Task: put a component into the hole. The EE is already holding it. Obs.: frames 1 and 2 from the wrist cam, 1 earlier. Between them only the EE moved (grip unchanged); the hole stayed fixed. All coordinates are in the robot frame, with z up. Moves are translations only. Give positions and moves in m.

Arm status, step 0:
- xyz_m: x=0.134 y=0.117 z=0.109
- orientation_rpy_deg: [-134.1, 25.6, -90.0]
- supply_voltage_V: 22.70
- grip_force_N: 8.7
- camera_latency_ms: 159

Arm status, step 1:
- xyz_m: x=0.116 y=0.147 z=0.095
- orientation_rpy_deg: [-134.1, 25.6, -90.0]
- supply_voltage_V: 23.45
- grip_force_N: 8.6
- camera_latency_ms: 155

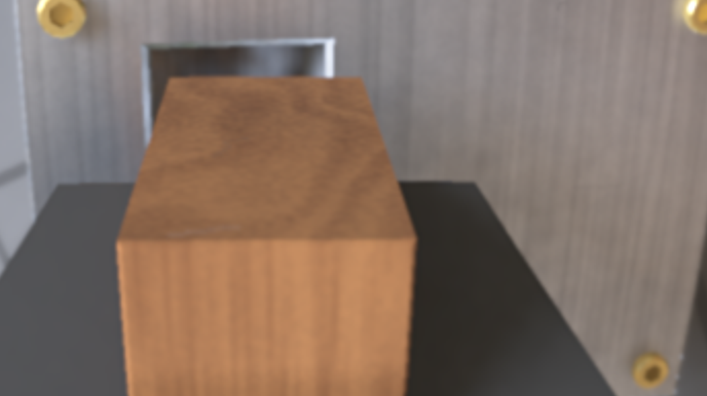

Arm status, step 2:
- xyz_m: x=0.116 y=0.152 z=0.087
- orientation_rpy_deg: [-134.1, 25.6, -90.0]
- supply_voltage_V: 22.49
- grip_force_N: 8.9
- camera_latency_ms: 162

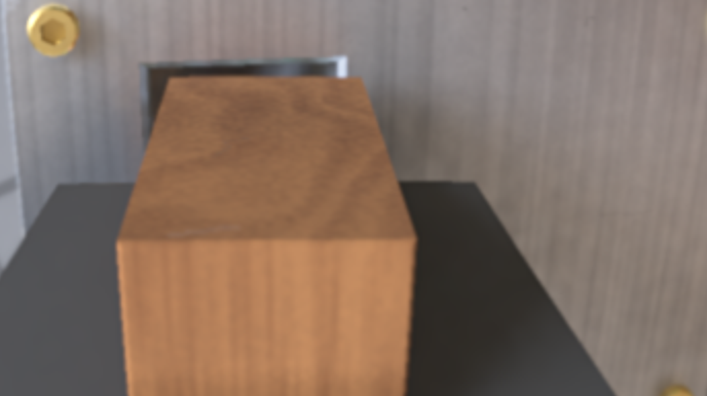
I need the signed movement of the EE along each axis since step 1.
x=0.000 y=0.005 z=-0.008
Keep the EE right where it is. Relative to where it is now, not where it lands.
x=0.000 y=0.000 z=0.000
